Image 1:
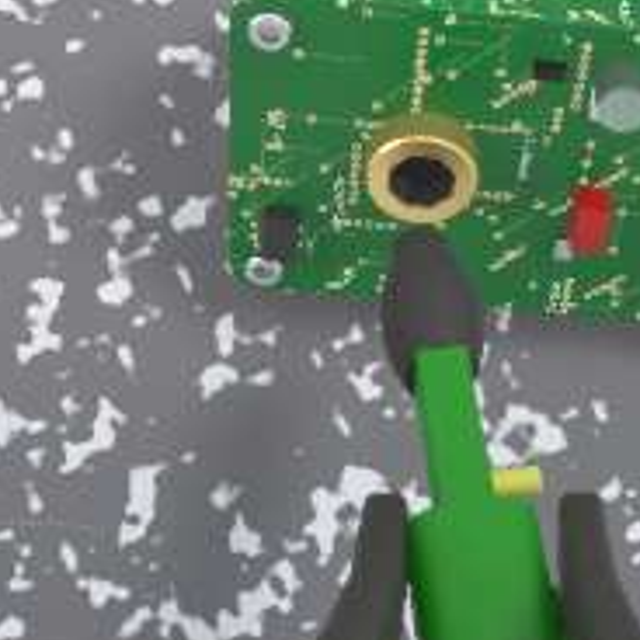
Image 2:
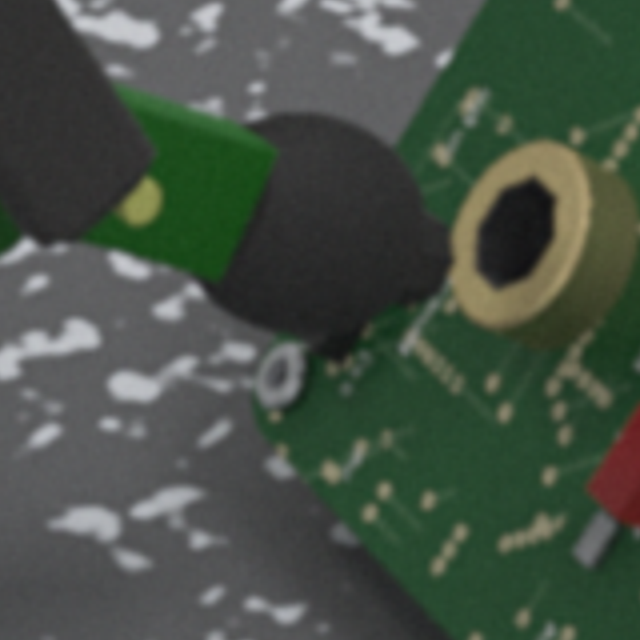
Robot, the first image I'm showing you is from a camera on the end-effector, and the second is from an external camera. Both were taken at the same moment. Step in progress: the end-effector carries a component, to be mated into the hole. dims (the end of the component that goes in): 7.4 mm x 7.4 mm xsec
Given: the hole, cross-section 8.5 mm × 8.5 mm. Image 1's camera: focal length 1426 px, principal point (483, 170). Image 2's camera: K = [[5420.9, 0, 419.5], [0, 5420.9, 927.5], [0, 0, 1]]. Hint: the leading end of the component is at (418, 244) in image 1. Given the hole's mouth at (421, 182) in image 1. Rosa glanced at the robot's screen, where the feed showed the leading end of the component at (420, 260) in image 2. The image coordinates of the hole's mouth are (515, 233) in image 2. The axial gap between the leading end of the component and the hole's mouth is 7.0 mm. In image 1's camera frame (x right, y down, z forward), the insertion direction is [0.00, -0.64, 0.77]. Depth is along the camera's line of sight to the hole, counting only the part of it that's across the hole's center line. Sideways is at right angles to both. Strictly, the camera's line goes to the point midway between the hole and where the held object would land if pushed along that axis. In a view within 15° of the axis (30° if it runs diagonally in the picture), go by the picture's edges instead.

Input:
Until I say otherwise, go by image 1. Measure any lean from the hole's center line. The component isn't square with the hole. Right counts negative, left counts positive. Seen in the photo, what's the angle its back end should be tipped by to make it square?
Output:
9.3°
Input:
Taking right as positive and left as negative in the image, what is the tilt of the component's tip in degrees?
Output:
-9.3°
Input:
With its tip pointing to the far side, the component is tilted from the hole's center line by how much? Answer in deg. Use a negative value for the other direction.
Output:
-3.9
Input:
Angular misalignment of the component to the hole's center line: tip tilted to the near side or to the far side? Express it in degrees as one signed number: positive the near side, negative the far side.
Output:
3.9
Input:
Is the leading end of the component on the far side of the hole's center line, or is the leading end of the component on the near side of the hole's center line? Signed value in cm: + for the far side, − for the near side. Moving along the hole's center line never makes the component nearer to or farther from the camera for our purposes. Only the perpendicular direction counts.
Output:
0.5
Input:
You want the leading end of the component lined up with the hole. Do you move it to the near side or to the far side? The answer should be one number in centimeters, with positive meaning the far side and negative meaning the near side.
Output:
-0.5
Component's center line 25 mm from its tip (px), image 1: (443, 390)
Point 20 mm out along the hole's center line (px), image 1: (416, 283)
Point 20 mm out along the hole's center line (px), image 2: (334, 148)
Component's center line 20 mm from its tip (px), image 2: (248, 208)
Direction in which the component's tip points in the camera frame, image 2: [0.66, 0.11, 0.75]
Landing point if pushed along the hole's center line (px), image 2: (483, 289)
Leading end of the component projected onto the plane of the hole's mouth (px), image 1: (420, 210)
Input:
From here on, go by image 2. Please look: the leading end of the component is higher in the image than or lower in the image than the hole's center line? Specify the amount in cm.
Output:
Lower, 0.5 cm
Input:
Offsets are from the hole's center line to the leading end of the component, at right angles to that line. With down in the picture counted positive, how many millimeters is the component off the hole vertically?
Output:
5 mm
